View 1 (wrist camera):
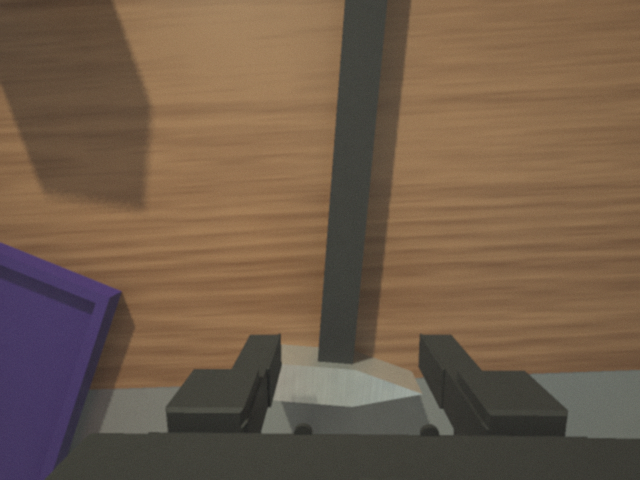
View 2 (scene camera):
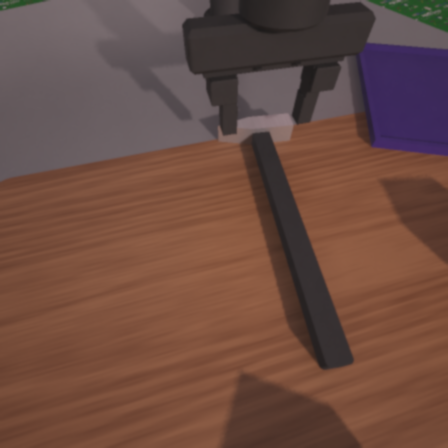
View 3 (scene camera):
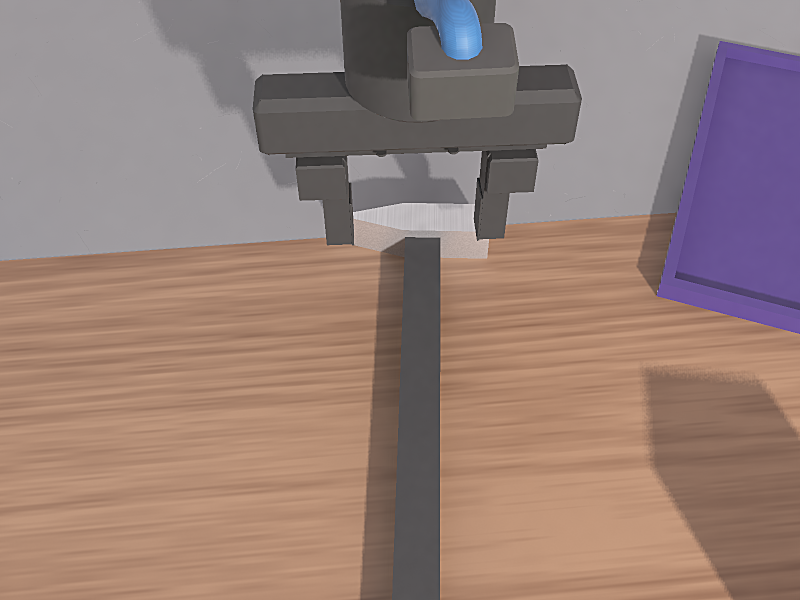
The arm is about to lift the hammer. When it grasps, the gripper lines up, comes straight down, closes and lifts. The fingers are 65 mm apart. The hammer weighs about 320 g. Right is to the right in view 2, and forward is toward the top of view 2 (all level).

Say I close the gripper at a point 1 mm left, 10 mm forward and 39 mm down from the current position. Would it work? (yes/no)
yes
